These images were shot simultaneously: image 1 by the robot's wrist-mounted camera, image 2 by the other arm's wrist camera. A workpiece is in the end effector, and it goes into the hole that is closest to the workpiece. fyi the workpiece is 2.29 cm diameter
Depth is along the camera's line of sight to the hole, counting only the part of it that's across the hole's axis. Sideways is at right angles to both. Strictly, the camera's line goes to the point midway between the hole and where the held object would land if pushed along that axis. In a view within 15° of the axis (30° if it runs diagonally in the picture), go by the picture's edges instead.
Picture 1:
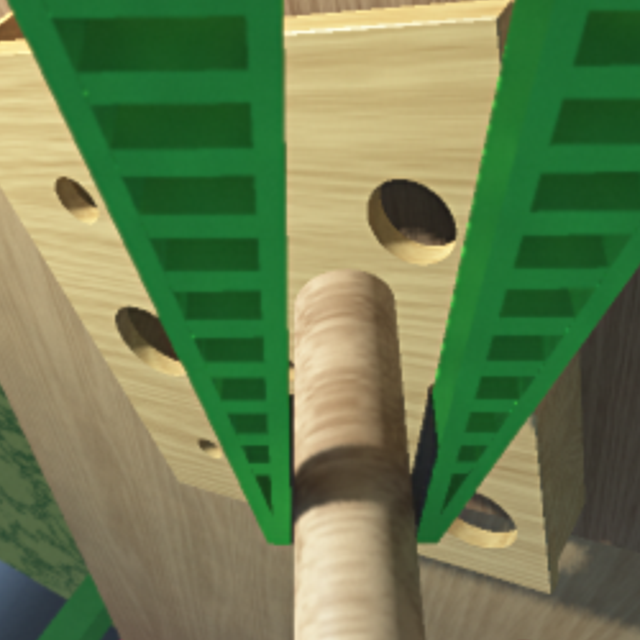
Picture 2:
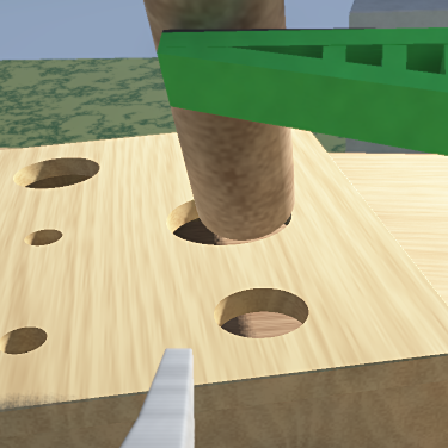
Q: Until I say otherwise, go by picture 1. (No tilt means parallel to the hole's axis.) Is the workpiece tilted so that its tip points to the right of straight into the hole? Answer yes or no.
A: no

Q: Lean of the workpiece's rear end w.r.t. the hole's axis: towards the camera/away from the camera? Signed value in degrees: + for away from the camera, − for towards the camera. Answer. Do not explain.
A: -13.6

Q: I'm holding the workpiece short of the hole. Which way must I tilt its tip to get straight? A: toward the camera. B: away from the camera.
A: A

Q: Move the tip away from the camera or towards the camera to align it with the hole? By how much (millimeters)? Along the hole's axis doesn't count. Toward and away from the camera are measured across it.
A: towards, 3.6 mm

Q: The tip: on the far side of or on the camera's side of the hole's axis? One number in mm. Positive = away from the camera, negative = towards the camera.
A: +3.6
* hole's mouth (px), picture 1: (410, 223)
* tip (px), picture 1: (344, 308)
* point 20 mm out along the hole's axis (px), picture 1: (372, 276)
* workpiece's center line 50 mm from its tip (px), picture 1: (352, 493)
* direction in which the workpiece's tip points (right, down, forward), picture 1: [0.01, -0.85, 0.52]
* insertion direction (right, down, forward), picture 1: [0.50, -0.75, 0.42]
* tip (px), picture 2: (245, 199)
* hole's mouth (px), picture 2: (260, 311)
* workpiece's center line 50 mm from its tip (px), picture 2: (217, 21)
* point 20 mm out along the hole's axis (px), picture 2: (258, 239)
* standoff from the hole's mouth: 29.0 mm
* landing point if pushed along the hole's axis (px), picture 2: (250, 306)
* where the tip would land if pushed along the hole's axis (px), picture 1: (400, 230)

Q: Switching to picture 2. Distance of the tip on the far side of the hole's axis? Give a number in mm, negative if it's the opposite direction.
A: +2.7
